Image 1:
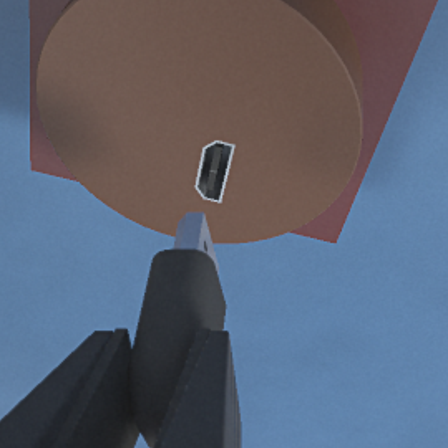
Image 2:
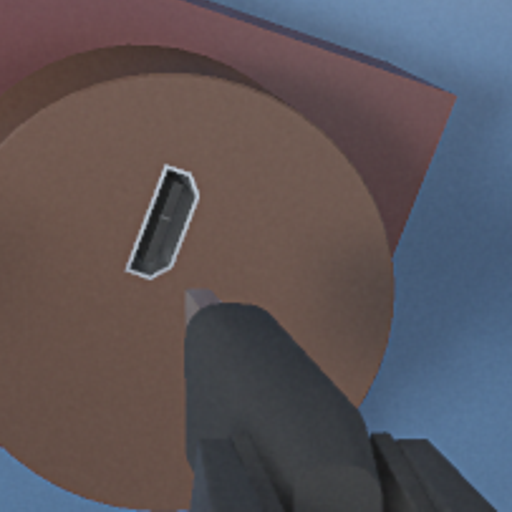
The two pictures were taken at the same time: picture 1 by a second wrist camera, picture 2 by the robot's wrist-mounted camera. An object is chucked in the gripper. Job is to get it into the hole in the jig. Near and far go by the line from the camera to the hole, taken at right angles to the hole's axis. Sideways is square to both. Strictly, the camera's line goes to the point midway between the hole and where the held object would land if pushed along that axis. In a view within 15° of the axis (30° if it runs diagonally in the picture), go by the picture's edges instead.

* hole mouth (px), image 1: (213,171)
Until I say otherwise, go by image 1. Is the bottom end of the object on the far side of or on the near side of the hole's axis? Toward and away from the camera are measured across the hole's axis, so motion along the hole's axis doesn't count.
near side
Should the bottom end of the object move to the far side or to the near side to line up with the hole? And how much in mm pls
far side, 4.9 mm
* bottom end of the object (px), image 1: (198,240)
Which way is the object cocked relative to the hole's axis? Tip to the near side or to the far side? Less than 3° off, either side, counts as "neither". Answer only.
near side
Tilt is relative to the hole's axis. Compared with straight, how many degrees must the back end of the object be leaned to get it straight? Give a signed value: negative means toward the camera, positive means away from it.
-5°
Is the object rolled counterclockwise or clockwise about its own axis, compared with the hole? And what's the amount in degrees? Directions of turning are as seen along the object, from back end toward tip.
counterclockwise, 19°
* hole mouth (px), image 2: (165,224)
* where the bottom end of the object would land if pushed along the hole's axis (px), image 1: (220,152)
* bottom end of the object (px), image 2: (206,354)
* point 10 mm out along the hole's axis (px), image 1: (205,203)
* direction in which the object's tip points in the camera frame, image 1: [-0.03, -0.77, 0.64]
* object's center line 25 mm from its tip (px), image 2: (289,476)
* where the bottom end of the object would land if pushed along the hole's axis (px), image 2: (148,257)
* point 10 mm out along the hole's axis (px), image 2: (187,256)
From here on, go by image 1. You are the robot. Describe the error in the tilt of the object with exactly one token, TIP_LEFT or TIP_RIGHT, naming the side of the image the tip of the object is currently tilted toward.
TIP_LEFT
